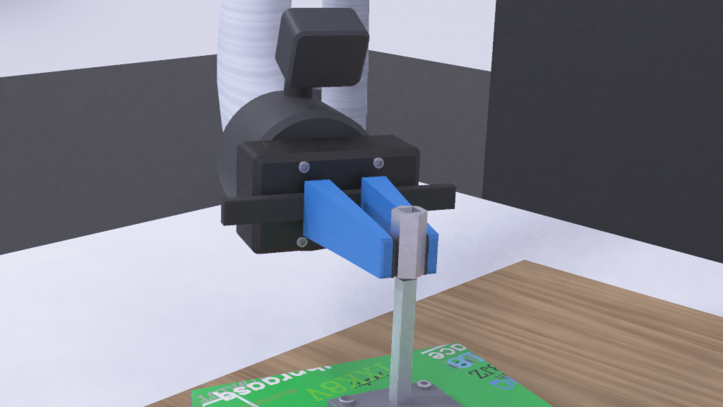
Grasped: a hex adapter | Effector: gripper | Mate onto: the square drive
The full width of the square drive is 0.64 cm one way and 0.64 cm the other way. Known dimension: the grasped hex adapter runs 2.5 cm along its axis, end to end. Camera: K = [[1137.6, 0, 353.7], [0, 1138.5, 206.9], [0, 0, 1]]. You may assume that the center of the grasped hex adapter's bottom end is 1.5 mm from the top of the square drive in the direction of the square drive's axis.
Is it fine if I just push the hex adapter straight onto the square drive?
Yes. It's lined up and straight, so guide it straight on.
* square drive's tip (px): (406, 277)
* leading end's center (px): (406, 273)
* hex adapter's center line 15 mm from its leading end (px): (408, 236)
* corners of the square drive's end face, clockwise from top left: (394, 276), (409, 274), (417, 279), (403, 281)
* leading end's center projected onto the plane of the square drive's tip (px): (406, 277)
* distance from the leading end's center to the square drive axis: 0.0 mm
